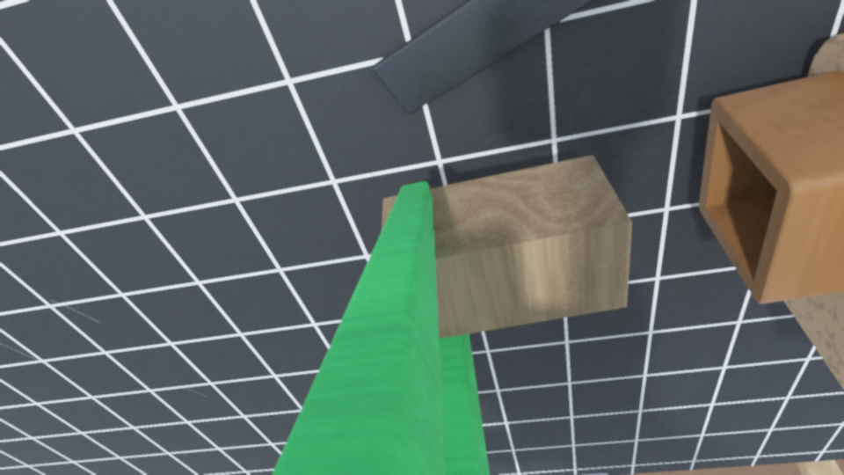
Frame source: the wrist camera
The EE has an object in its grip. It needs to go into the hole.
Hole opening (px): (735, 200)
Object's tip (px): (609, 229)
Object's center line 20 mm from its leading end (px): (530, 244)
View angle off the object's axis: 76°
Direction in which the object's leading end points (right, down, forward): [0.97, -0.19, -0.12]
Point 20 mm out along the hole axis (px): (647, 216)
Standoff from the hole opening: 29.4 mm
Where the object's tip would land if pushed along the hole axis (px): (736, 206)

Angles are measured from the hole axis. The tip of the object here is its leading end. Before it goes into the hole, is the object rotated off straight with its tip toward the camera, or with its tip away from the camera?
It's rotated with its tip away from the camera.

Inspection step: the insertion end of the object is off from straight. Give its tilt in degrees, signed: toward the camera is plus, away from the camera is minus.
-5°
